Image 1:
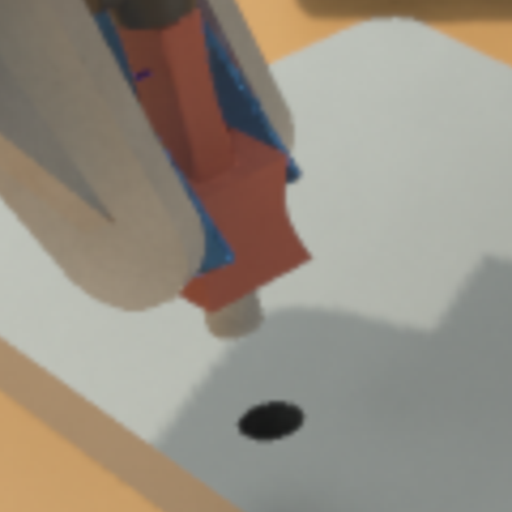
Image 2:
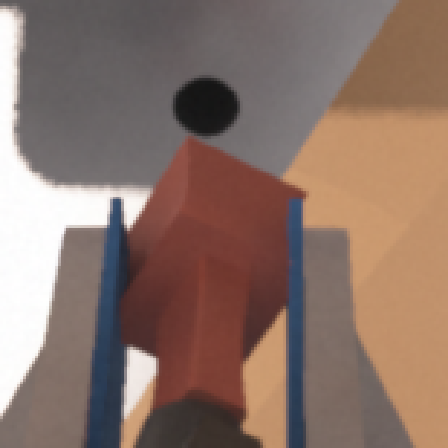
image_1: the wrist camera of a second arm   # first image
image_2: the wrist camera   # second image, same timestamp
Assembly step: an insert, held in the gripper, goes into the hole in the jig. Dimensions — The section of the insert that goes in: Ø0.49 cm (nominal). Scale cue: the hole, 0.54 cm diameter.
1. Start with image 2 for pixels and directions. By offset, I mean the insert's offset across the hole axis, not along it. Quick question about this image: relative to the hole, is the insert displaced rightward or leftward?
It's displaced rightward.
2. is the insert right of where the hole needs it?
yes
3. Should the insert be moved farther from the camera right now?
No
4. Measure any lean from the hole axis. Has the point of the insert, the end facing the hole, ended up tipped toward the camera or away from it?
Toward the camera
